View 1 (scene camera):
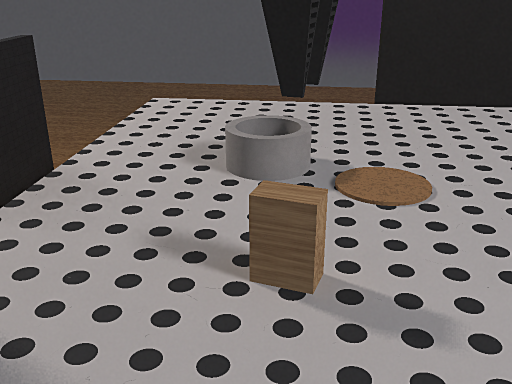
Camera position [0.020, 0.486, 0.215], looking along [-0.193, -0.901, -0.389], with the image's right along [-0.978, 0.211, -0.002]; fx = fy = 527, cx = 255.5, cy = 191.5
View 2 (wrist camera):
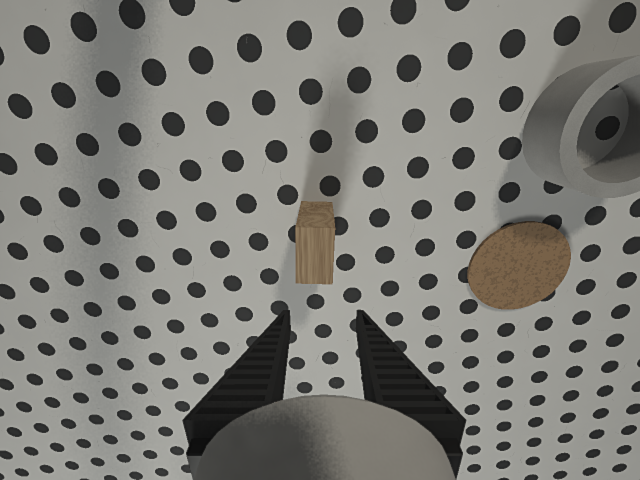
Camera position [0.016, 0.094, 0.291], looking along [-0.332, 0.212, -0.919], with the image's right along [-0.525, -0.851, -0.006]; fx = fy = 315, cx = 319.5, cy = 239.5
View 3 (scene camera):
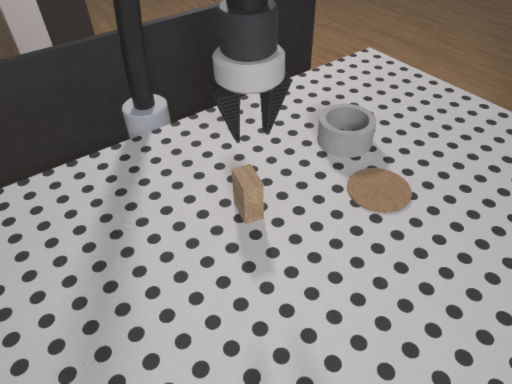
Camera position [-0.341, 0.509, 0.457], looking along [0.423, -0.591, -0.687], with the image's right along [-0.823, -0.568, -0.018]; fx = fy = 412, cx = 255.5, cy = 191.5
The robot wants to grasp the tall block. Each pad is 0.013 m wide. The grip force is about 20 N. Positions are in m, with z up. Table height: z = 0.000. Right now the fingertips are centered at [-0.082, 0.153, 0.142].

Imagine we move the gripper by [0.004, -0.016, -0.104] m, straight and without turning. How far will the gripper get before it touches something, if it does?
About 0.073 m

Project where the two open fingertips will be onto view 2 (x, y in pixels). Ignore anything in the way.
[314, 233] and [358, 233]

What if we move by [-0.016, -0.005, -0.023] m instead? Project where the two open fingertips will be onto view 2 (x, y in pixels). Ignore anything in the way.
[313, 311] and [371, 311]

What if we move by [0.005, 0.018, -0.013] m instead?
[264, 313] and [325, 312]

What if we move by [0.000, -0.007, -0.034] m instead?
[303, 283] and [360, 283]

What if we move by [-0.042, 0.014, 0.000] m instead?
[308, 376] and [368, 376]
